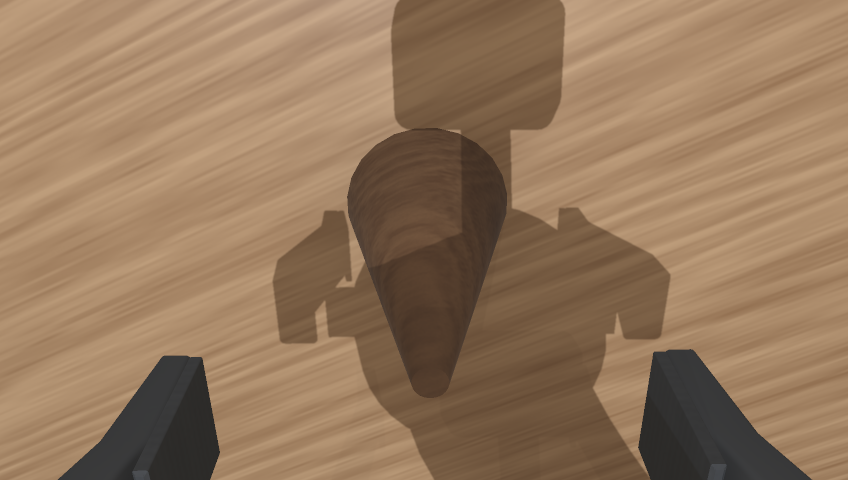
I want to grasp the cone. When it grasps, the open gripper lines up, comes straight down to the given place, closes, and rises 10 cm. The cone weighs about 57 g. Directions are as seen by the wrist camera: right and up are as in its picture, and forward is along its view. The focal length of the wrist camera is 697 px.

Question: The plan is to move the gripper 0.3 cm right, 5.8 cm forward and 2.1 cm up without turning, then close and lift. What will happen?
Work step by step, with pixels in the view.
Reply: Open fingertips: [297, 264] and [582, 260]
Their height above the table: 7.5 cm
Way in: clear.
The fingers overlap it by 1.1 cm from their tips.
They meet a corner or a slope.
That's too steep for friction to hold.
Answer: It slips out as the fingers close.

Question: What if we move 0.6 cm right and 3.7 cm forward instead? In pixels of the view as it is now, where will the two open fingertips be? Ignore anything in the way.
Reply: [291, 364] and [616, 360]
